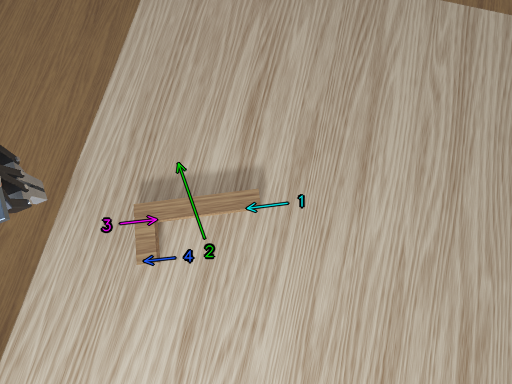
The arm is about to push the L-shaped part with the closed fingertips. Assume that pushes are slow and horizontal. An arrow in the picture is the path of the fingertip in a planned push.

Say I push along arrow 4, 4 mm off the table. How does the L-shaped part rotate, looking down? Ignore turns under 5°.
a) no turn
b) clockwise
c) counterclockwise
b
